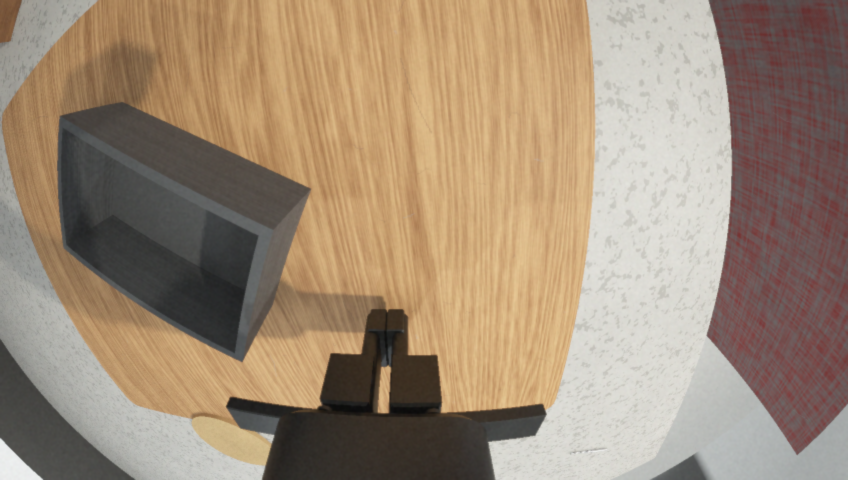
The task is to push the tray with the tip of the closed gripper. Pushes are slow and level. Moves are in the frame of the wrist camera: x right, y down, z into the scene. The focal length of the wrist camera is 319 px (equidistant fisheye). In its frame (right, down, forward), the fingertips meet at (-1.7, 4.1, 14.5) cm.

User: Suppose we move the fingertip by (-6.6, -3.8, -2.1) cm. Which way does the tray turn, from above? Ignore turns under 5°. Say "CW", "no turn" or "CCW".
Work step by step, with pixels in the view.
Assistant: The push goes from (388, 328) to (235, 246).
In the view, it goes mostly left.
The center of mass is at (167, 216). Projected to the push's height, it's at (176, 210).
The push's line passes through the center of mass.
Pushing left, through the center of mass, slides it with almost no turn.
Answer: no turn
